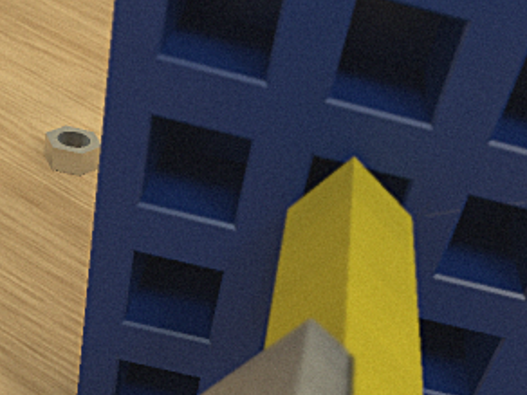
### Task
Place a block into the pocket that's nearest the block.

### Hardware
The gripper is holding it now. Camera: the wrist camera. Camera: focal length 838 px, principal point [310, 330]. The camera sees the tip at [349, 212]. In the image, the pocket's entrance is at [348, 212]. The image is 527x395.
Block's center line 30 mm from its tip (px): [344, 322]
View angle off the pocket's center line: 30 deg
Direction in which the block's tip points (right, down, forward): [0.06, -0.62, 0.79]
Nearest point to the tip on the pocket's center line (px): [348, 216]
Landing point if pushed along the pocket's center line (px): [350, 207]
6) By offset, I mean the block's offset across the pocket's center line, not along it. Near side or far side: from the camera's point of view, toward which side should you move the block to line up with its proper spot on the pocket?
Far side
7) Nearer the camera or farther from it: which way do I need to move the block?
Farther from it.
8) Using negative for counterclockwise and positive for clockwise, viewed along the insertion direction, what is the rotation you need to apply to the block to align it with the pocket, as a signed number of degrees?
-33°
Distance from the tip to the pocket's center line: 1 mm
